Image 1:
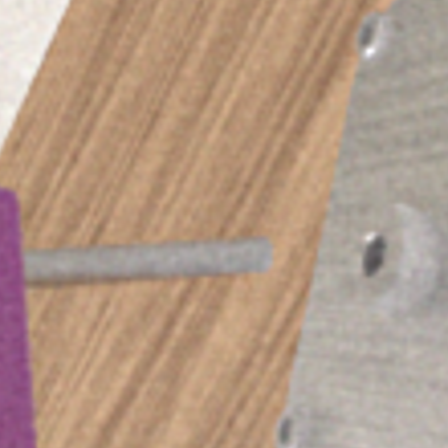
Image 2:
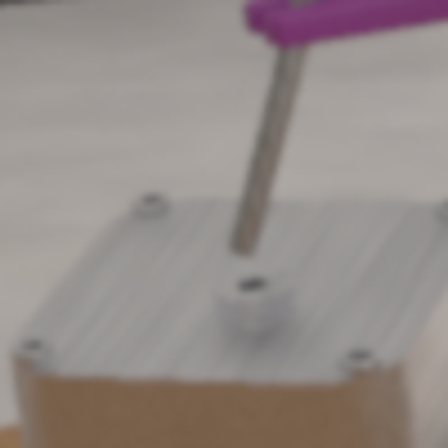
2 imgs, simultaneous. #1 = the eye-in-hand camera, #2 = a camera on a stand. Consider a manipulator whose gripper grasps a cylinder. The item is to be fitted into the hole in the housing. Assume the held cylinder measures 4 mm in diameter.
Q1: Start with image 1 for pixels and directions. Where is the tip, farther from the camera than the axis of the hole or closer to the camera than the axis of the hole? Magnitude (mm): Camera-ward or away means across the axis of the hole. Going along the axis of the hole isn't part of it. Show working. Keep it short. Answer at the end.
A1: Image 1: tip at (261,254), hole at (373,254)
Image 2: tip at (241,252), hole at (253,284)
Let g be the gap along the axis, d the offset away from image 1's camera, and s the offset downward in image 1
s ≈ 3.2 mm
In image 1 it looks 11.8 mm out along the axis: 0.87 g + 0.49 d - 0.01 s = 11.8
In image 2 it looks 4.6 mm out along the axis: 0.92 g - 0.35 d - 0.19 s = 4.6
Solving: g = 8.9 mm, d = 8.4 mm
=> farther, 8.4 mm
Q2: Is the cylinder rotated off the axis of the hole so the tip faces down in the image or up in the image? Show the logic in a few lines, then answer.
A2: Tip at (261,254)
20 mm back along its center line: (108,264)
If it were straight, that would be at (94,207)
The difference has a component of 49.3 px down in the image
At about 9.72 px/mm, that's 49.3 / 9.72 = 5.1 mm
Its tail end leans asin(5.1 / 20) = 15° that way, so its tip points up in the image
=> up
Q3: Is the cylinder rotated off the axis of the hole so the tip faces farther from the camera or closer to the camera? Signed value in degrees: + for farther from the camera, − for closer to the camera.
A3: 16
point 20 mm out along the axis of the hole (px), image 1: (206,206)
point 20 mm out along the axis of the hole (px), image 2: (237,156)
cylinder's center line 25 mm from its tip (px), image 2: (284,86)
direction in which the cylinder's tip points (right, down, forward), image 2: [-0.22, 0.94, 0.26]
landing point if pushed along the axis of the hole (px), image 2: (248,309)
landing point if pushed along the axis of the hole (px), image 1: (330,273)
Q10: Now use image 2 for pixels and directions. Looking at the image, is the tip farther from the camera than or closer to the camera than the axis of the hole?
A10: closer
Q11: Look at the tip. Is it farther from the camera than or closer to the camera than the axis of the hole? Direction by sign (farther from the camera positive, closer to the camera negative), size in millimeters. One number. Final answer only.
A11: -8.9
